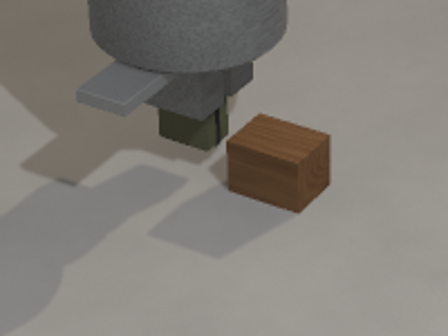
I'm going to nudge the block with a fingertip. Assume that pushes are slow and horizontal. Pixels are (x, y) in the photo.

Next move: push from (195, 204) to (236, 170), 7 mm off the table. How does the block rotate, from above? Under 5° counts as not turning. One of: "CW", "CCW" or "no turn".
CW
